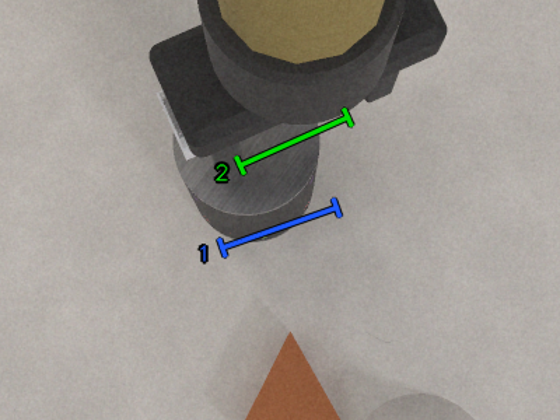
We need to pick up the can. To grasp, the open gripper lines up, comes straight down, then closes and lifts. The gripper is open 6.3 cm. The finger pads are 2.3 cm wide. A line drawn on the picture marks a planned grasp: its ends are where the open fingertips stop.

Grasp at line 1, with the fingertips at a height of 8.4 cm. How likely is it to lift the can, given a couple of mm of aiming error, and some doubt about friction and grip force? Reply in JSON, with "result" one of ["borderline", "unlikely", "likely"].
{"result": "unlikely"}
